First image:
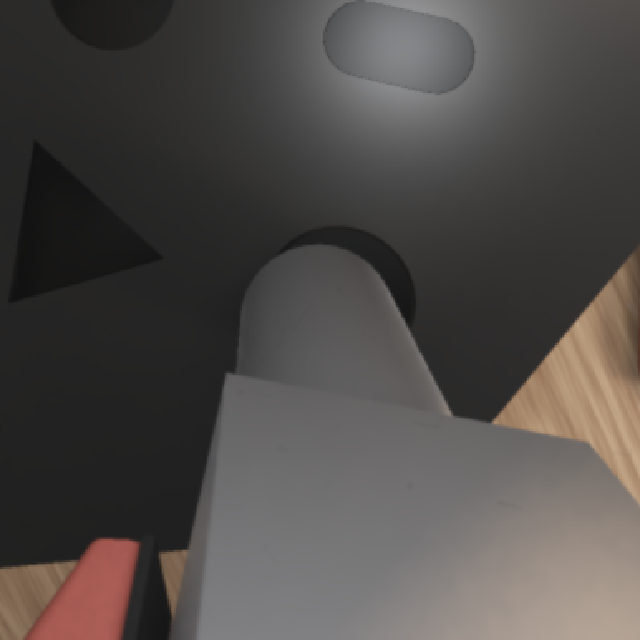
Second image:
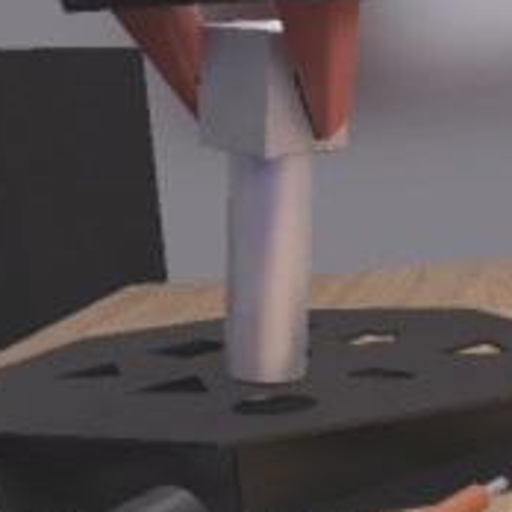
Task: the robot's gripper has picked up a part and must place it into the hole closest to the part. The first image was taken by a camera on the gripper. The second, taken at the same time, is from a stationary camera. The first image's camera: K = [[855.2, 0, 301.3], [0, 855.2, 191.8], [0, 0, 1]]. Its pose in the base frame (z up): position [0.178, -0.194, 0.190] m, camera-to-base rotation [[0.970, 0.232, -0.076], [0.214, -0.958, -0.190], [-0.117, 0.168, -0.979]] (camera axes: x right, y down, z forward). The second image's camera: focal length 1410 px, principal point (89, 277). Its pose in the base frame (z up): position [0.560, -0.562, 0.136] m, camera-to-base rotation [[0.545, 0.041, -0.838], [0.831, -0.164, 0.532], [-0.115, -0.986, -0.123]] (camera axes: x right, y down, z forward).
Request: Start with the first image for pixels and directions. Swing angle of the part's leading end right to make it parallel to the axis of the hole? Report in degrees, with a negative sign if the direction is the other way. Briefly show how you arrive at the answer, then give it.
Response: Leading end at (316, 315)
50 mm back along its center line: (339, 429)
If it were straight, that would be at (280, 428)
The difference has a component of 57.1 px right
At about 7.34 px/mm, that's 57.1 / 7.34 = 7.8 mm
Its back end leans asin(7.8 / 50) = 9° that way, so its leading end points left
Final answer: 9
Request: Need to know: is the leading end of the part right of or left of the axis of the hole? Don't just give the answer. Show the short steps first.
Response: Leading end at (316, 315), hole at (338, 301)
Gap along the axis ≈ 10.2 mm
Pushed straight in, it lands at (321, 300)
Its miss has a component of 16.1 px left
Scale that way ≈ 4.87 px/mm
Offset = 16.1 / 4.87 = 3.3 mm
Final answer: Left
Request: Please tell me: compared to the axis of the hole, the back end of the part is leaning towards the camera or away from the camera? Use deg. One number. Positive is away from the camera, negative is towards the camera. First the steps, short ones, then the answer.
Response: Leading end at (316, 315)
50 mm back along its center line: (339, 429)
If it were straight, that would be at (280, 428)
The difference has a component of 14.4 px towards the camera
At about 6.8 px/mm, that's 14.4 / 6.8 = 2.1 mm
Its back end leans asin(2.1 / 50) = 2° that way, so its leading end points away from the camera
Final answer: -2
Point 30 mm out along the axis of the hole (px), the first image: (324, 352)
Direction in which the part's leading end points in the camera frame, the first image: [-0.04, -0.17, 0.98]
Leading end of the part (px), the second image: (264, 375)
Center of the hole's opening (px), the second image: (274, 404)
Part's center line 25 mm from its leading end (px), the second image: (266, 308)
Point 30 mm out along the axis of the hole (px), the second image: (266, 321)
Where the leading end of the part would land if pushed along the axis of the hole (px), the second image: (267, 403)
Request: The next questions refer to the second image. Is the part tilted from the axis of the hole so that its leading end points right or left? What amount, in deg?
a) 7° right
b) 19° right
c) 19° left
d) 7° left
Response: d
